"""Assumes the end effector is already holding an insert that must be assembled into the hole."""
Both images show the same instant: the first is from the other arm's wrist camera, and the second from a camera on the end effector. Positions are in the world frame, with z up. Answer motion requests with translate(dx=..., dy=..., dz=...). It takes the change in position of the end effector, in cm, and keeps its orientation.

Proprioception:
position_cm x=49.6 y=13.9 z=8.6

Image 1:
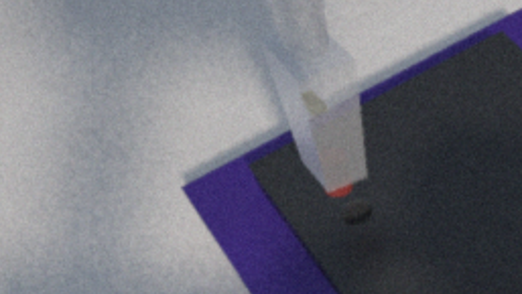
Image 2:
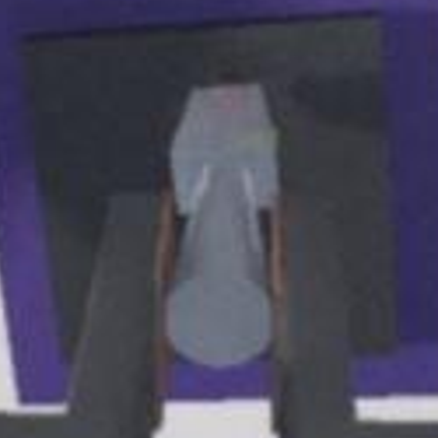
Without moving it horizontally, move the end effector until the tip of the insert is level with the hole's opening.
translate(dx=0.0, dy=0.0, dz=-0.8)
